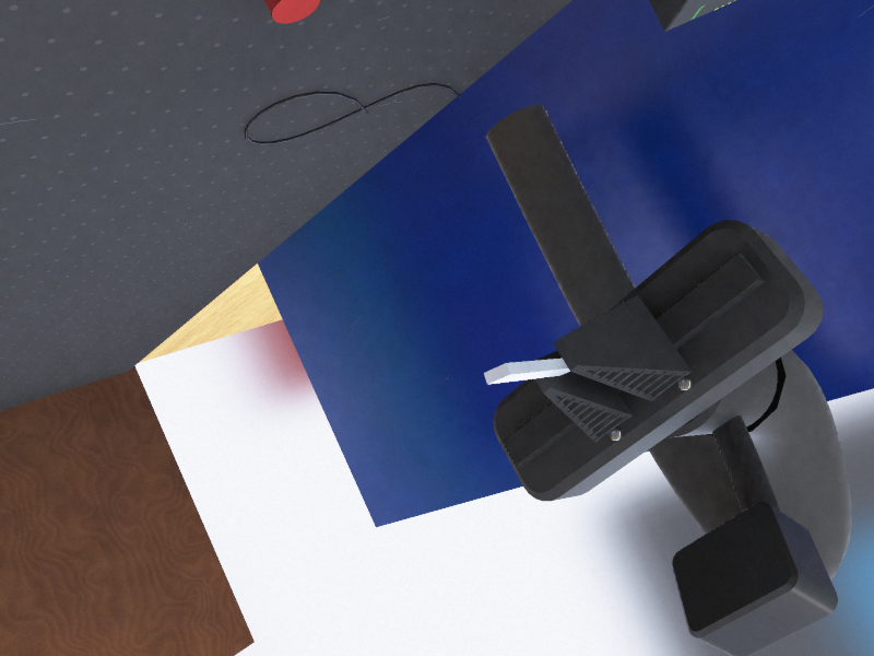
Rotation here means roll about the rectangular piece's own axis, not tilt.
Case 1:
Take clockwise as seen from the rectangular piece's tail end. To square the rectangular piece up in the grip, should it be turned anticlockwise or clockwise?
Clockwise
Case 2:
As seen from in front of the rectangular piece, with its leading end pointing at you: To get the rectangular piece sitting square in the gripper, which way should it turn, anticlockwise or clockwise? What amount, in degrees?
16° anticlockwise
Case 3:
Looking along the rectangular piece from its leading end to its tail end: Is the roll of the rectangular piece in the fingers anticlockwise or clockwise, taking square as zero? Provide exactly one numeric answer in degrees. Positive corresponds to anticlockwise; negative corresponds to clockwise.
-16
